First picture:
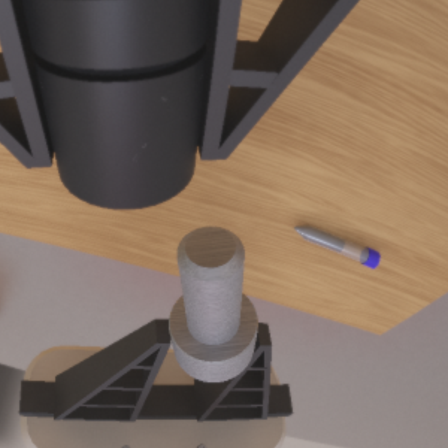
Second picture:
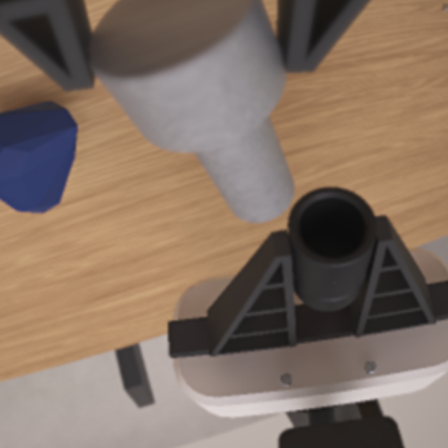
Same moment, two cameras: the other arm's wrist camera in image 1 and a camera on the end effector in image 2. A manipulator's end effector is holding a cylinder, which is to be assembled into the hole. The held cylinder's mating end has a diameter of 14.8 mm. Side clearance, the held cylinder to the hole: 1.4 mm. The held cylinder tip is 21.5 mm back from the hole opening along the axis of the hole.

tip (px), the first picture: (210, 246)
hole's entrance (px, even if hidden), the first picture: (126, 162)
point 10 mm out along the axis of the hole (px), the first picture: (128, 201)
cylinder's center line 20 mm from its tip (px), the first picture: (212, 295)
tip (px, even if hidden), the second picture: (262, 196)
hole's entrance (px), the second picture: (332, 224)
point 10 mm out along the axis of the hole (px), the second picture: (334, 203)
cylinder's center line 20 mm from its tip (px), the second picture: (235, 140)
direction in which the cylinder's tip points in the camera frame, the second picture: [0.42, 0.41, 0.81]
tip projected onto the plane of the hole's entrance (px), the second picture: (269, 242)
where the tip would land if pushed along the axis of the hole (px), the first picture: (225, 170)
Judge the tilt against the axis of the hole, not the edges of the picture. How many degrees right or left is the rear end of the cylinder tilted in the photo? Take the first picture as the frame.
9° right.
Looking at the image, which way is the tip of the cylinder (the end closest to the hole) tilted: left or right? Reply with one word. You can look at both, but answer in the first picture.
left
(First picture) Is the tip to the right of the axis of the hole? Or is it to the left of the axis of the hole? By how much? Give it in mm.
17.0 mm right
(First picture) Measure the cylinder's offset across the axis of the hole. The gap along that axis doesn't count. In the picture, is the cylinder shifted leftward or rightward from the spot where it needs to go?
It's shifted rightward.
